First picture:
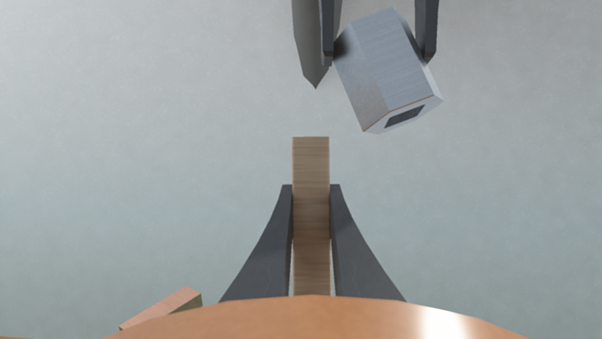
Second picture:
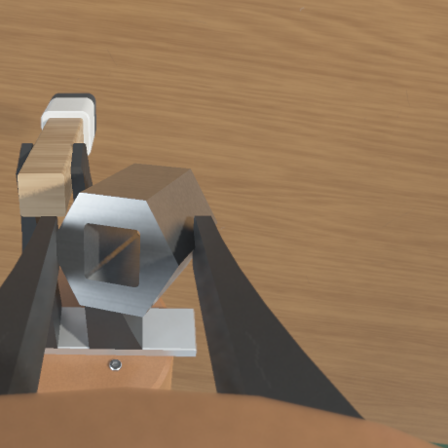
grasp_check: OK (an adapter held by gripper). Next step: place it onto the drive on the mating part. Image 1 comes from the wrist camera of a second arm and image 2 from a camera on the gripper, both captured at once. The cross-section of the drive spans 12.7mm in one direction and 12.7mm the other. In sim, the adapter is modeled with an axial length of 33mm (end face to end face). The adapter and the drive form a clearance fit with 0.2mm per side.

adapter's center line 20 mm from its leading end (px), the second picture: x=133, y=237
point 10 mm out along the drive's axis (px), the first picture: x=310, y=111
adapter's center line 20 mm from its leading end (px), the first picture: x=381, y=66
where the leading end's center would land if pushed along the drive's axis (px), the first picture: x=404, y=137
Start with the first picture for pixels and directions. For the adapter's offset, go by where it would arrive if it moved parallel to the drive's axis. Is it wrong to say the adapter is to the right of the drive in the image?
No
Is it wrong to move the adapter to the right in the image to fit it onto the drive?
Yes
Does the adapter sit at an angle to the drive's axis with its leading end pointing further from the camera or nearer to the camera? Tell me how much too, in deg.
4° nearer
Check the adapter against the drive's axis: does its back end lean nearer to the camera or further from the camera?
further
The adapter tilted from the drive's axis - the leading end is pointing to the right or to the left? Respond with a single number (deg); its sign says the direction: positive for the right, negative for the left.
21
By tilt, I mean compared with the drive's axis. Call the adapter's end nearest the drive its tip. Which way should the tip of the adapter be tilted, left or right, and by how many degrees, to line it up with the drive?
Left, 21 degrees
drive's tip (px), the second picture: x=41, y=195
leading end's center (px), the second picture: x=160, y=214
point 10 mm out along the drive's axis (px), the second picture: x=36, y=209
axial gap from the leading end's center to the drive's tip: 7.1 mm
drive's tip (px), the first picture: x=310, y=139
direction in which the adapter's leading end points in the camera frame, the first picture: [0.35, 0.92, -0.19]
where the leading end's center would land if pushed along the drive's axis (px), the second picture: x=160, y=204
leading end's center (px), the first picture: x=403, y=116
